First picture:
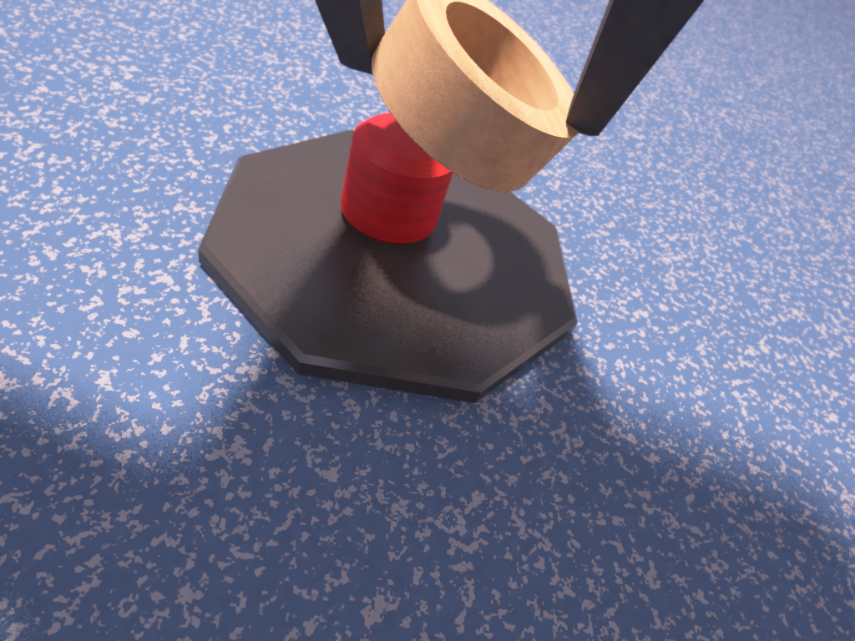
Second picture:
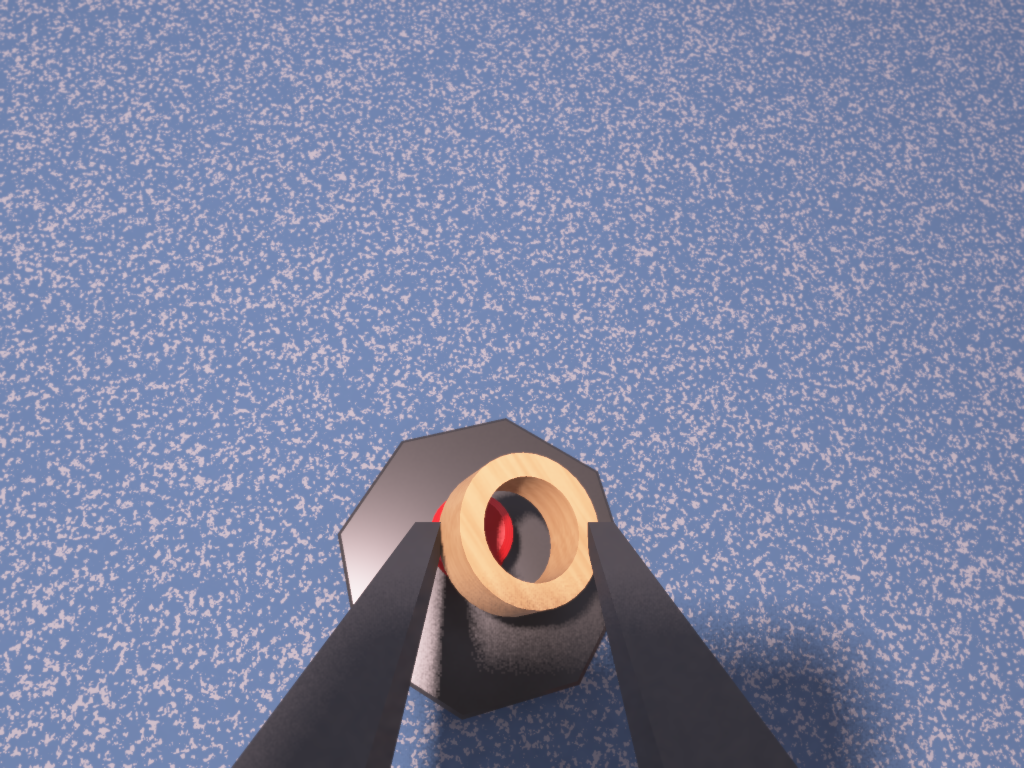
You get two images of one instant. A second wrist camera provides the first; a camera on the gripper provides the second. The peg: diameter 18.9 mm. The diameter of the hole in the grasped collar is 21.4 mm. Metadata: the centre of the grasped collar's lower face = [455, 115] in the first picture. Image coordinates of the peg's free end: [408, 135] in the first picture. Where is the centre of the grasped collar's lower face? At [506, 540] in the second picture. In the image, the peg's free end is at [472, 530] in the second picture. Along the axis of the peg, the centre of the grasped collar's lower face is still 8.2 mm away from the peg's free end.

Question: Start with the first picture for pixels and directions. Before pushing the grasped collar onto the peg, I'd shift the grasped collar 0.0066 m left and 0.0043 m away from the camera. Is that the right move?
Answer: No. Tilt the grasped collar's back end 21° left, pivoting on its bottom. Then make that move, and push it straight on.

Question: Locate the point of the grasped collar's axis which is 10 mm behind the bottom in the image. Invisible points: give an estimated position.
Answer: [495, 66]

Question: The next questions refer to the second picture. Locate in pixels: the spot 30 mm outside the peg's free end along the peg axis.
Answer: [478, 499]

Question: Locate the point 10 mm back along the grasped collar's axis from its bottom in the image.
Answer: [528, 530]

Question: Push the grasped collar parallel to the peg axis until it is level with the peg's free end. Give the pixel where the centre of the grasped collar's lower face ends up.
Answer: [503, 546]

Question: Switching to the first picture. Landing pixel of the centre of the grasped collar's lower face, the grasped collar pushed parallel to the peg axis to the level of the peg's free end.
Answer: [441, 159]
